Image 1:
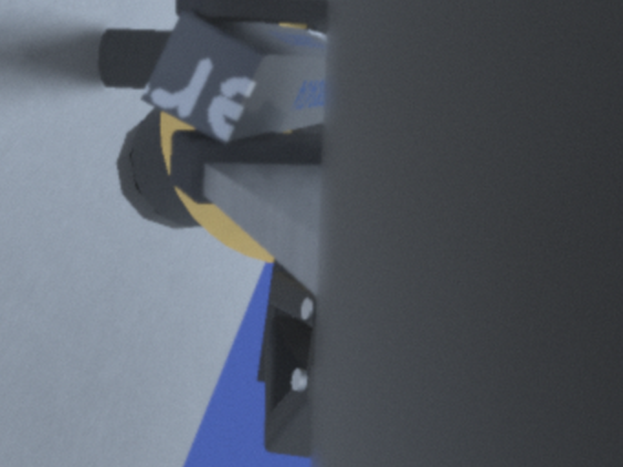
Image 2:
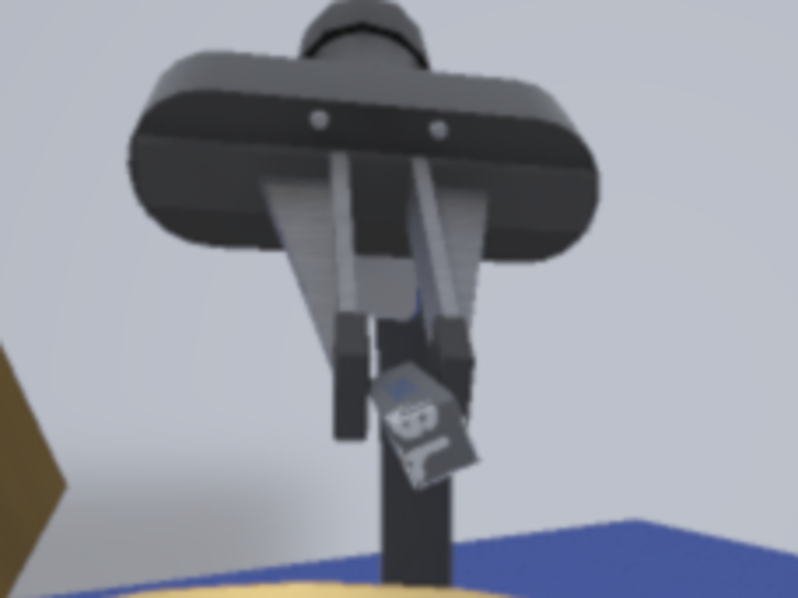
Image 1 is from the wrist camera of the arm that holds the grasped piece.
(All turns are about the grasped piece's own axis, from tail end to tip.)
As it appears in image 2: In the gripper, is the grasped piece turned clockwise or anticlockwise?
anticlockwise
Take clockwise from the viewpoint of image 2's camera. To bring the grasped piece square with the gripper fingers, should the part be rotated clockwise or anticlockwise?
clockwise
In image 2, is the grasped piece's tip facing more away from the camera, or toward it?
toward
